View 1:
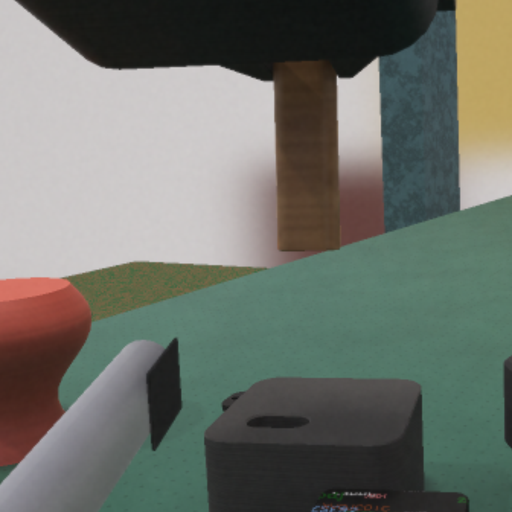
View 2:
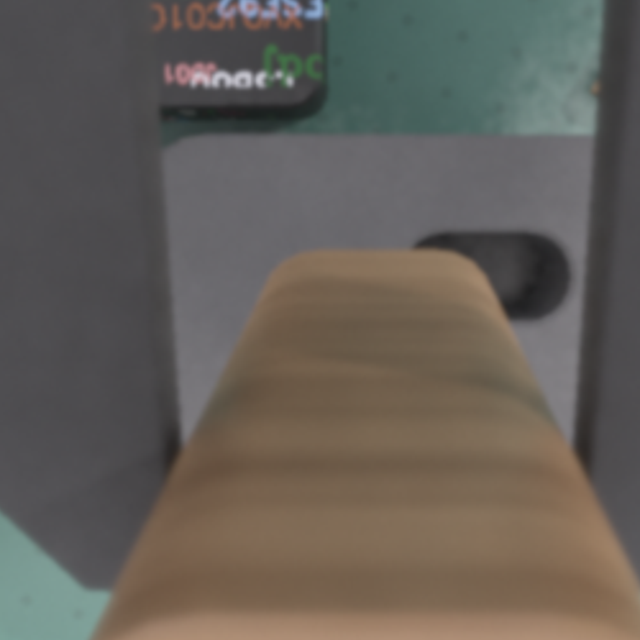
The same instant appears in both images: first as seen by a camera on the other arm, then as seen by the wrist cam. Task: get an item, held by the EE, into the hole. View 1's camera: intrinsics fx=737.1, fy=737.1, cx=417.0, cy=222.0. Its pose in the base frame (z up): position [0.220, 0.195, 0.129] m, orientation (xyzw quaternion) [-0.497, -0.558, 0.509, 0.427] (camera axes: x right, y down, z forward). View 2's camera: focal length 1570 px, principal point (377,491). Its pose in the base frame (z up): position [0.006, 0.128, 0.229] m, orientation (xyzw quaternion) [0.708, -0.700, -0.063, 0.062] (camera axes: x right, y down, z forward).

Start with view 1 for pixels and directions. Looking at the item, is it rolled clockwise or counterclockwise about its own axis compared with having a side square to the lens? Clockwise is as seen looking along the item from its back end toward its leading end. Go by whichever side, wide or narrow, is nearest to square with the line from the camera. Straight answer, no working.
Clockwise

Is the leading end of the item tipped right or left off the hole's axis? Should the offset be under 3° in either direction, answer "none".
none

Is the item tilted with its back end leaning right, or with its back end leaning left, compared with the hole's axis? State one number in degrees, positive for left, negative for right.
-1

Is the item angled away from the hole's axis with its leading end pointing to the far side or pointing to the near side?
Near side

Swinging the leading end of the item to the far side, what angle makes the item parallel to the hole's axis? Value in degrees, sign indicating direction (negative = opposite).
+5

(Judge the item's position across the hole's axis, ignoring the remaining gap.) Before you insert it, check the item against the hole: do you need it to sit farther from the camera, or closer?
Farther

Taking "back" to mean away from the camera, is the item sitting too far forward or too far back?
too far forward

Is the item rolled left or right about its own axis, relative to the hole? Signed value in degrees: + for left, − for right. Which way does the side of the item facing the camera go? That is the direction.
0
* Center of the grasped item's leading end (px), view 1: (309,250)
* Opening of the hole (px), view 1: (278,420)
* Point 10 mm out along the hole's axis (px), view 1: (276,390)
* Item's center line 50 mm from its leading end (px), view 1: (305,90)
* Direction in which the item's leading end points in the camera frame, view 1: [0.02, 1.00, 0.02]
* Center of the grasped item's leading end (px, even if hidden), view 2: (377,309)
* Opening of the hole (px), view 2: (486,277)
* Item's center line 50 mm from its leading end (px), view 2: (377,450)
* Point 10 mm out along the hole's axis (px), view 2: (492,281)
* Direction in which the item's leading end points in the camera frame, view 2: [0.00, -0.27, 0.96]
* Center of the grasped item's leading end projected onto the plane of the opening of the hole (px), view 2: (378,281)
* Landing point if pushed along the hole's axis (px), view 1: (317,420)

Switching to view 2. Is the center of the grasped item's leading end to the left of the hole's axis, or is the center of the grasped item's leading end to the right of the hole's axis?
Left

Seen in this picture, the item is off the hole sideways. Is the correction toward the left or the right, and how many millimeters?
Toward the right, 13 mm
